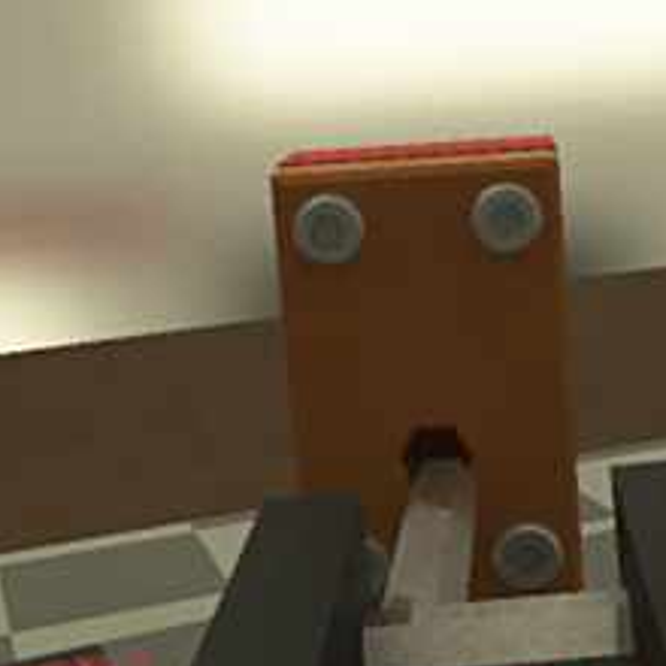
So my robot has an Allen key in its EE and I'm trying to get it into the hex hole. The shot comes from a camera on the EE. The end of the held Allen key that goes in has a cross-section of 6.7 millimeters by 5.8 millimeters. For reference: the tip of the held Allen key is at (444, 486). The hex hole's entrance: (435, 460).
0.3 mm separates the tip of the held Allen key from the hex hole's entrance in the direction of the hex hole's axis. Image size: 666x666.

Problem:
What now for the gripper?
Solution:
Shift the Allen key 1.1 mm left and 2.5 mm toward the camera. Then push it straight in.
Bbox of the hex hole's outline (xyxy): [401, 429, 469, 491]
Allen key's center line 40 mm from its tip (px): (419, 633)
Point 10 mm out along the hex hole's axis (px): (432, 490)
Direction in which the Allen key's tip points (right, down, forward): [0.01, -0.14, 0.99]
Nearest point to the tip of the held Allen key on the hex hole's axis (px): (435, 461)
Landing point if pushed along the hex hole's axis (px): (444, 485)
